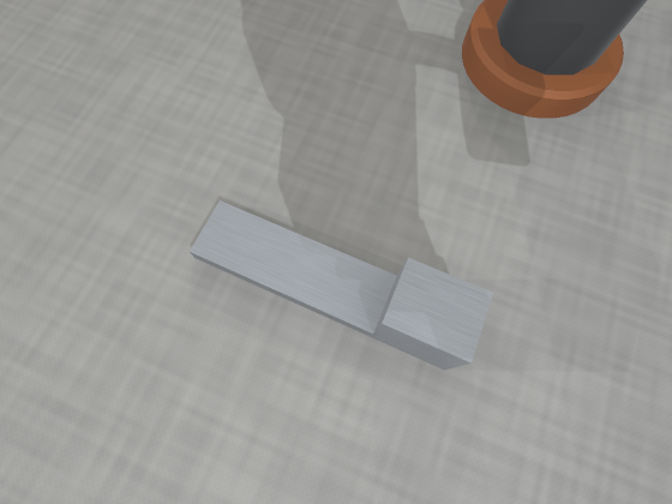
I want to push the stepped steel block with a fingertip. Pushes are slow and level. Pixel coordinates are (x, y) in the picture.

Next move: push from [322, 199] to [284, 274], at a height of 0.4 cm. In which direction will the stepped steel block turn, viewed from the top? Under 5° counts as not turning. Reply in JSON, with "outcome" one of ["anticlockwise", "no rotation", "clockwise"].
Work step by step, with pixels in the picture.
In the picture, it goes mostly down.
The center of mass is at [368, 294]. Projected to the push's height, it's at [366, 299].
The push's line passes left of the center of mass.
Pushing down, left of the center of mass, turns it counterclockwise.
Answer: {"outcome": "anticlockwise"}
